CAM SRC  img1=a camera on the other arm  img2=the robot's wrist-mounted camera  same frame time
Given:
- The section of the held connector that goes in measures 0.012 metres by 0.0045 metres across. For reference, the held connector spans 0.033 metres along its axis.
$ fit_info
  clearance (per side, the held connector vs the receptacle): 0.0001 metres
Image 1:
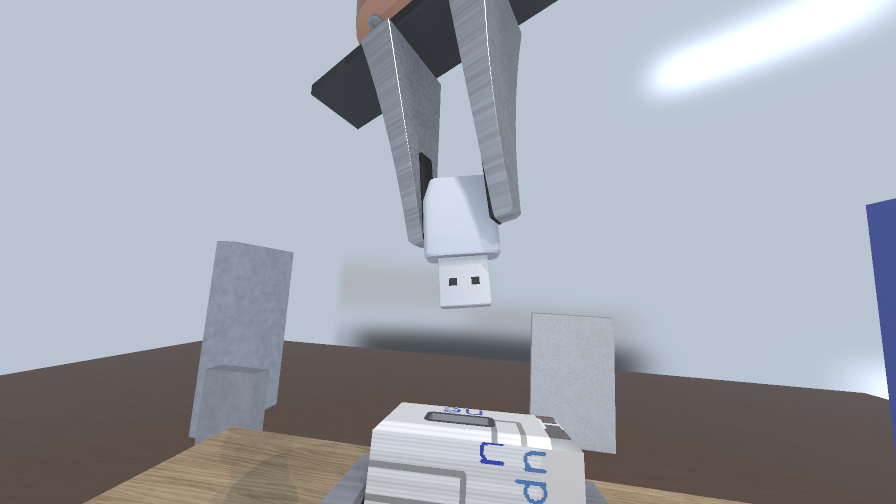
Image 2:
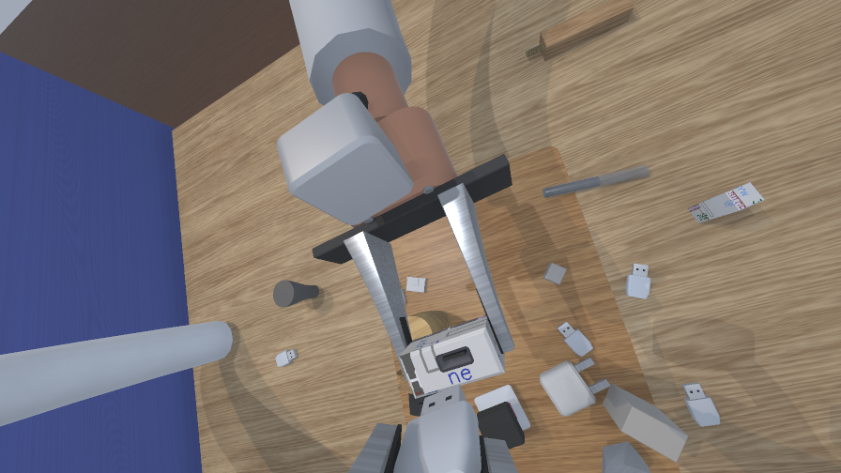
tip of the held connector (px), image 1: [465, 306]
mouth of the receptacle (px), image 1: [459, 418]
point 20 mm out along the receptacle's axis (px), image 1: [464, 320]
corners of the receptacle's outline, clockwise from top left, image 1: [432, 412], [488, 418], [489, 425], [428, 419]
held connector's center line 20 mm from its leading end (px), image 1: [460, 228]
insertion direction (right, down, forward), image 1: [-0.07, 0.97, -0.25]
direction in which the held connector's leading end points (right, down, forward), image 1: [0.05, 0.95, -0.30]
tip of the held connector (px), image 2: [445, 397]
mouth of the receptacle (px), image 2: [454, 359]
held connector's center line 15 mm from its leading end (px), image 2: [440, 430]
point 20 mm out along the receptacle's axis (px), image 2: [444, 385]
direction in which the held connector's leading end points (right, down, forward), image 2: [0.16, 0.03, 0.99]
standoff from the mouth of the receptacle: 0.0233 m
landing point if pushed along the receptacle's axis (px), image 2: [456, 365]
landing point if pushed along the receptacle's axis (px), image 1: [460, 416]
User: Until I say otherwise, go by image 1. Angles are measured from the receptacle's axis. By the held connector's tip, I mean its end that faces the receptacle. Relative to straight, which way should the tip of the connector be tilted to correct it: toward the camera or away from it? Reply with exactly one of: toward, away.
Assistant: away
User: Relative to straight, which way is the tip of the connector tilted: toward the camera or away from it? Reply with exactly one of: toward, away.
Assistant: toward
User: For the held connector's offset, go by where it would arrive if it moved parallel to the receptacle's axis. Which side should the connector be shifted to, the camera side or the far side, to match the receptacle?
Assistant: The camera side, 2.2 mm.
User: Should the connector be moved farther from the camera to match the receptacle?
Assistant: No
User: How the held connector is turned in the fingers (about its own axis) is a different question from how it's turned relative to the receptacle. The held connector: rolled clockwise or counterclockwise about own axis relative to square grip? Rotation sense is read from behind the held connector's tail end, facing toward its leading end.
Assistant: counterclockwise
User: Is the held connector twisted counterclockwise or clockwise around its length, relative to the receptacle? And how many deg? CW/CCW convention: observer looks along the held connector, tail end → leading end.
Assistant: 2.0 deg counterclockwise
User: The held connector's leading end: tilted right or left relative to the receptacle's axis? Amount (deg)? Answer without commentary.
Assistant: 6.7 deg right
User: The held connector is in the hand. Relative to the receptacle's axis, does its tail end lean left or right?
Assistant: left
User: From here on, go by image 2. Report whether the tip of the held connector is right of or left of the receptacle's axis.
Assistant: right
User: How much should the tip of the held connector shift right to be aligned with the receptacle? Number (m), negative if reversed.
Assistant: -0.0015
